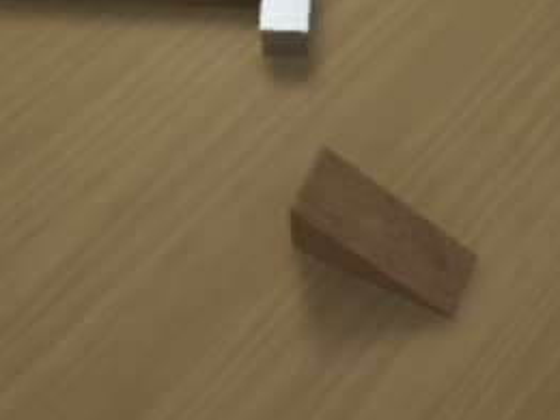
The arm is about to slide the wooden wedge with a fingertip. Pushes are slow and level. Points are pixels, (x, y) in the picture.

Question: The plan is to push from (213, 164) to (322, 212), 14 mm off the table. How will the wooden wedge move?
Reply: It slides along with almost no turn.
